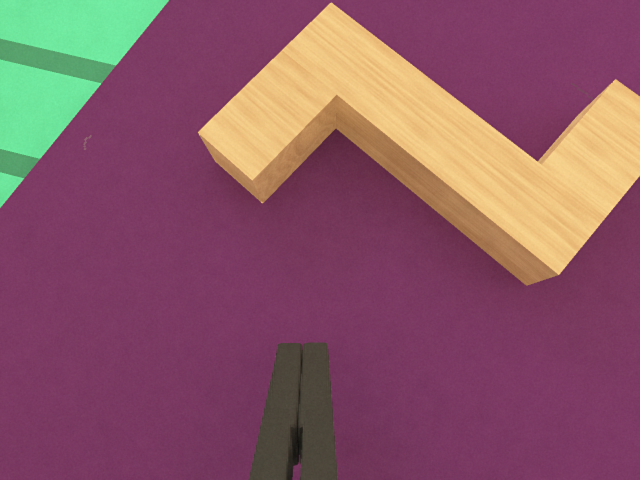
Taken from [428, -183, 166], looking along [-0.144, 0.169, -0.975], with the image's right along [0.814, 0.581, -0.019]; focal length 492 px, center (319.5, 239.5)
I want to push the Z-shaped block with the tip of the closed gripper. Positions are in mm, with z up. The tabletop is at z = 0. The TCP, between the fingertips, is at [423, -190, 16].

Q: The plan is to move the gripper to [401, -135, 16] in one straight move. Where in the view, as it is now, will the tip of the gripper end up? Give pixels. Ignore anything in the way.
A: [347, 176]

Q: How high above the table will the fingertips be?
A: 16 mm

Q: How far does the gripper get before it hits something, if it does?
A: All the way

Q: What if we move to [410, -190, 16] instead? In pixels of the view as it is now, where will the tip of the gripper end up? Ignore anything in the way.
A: [267, 333]

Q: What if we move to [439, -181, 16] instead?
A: [363, 364]

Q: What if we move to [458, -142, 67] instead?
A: [566, 266]

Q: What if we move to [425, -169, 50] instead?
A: [354, 290]
